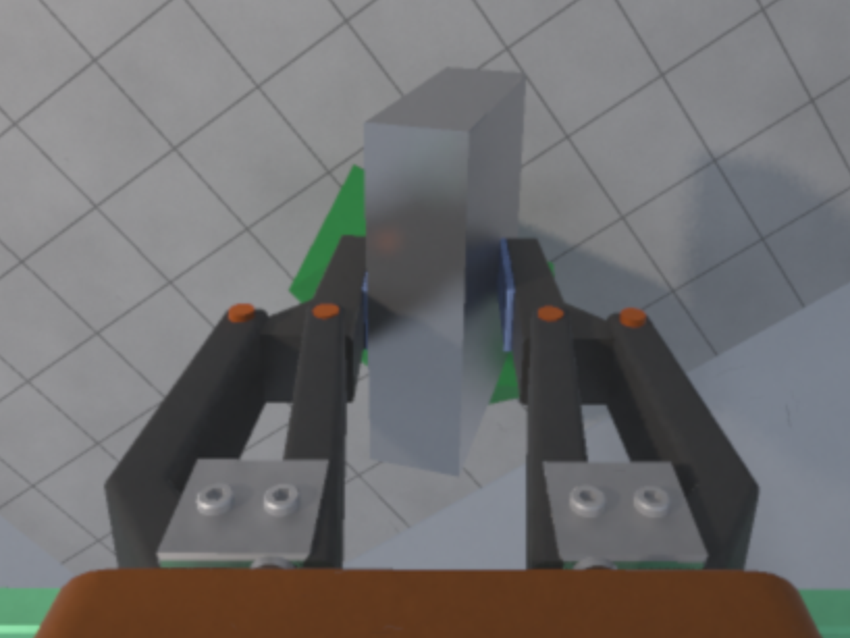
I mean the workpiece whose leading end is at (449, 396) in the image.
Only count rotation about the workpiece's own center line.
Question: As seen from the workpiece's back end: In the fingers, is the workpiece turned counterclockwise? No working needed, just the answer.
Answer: No
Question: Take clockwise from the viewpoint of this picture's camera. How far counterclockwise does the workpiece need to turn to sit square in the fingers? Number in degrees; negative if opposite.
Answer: 16
